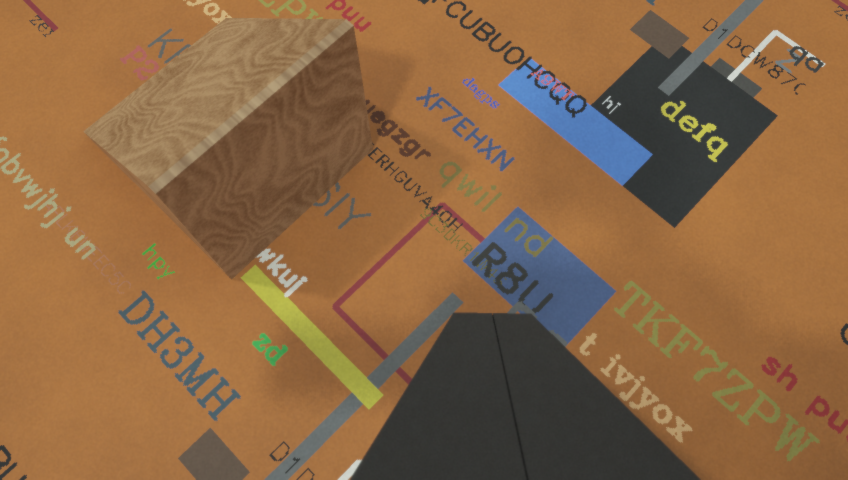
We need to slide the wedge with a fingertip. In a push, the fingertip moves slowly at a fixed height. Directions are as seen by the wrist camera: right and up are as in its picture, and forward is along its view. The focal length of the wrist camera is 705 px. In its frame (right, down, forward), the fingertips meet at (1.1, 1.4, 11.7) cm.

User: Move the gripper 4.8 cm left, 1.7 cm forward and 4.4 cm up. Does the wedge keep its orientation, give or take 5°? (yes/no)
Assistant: yes
